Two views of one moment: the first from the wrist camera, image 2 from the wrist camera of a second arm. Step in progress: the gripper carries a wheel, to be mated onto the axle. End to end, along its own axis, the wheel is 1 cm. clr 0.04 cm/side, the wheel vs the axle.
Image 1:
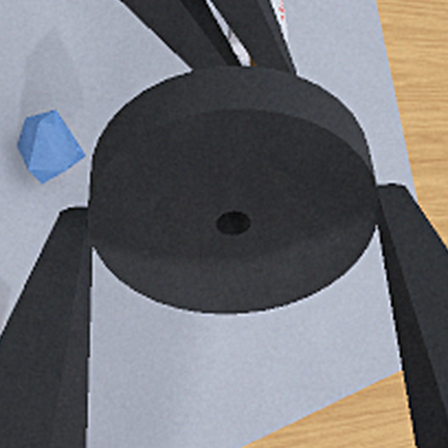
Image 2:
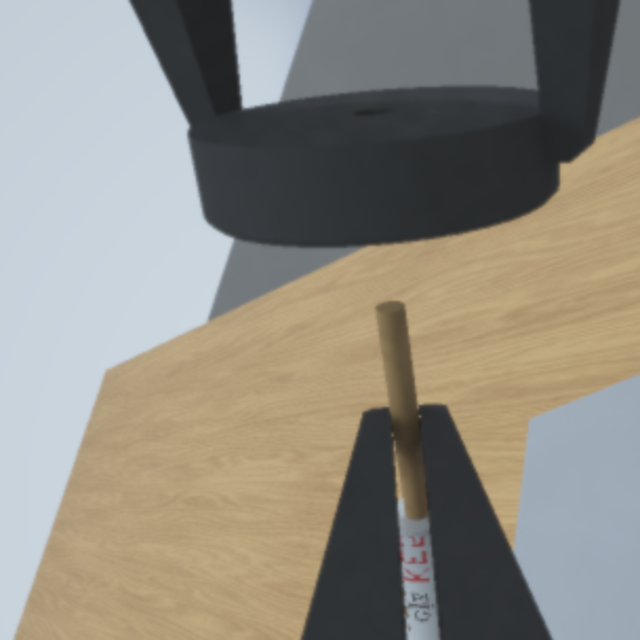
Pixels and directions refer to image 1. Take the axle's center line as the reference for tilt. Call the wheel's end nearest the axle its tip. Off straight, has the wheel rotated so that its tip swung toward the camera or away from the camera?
Toward the camera

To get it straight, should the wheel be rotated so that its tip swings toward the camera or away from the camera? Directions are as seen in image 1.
Away from the camera

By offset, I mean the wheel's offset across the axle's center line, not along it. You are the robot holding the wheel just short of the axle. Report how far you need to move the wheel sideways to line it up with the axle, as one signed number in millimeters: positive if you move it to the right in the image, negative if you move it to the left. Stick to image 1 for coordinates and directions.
+6.9 mm

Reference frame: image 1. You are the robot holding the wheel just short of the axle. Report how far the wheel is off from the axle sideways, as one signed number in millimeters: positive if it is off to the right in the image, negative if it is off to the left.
-6.9 mm

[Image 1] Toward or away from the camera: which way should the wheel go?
Away from the camera
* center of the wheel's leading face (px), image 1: x=230, y=176
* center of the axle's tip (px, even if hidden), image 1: x=271, y=151
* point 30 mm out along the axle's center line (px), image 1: x=286, y=278
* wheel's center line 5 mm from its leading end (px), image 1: x=231, y=200
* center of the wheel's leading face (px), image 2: x=383, y=200
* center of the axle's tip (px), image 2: x=389, y=306
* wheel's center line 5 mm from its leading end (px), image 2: x=378, y=155
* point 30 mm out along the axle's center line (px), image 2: x=358, y=73
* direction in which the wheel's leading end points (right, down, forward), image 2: [0.07, 0.86, 0.51]
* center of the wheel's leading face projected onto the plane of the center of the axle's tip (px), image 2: x=401, y=341
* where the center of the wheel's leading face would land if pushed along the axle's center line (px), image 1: x=225, y=105

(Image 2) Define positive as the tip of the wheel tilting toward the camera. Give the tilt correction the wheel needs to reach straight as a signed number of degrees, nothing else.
-3

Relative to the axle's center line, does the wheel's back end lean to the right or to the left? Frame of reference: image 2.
right

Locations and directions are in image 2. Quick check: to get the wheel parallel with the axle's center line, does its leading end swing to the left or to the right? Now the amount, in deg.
2 degrees right
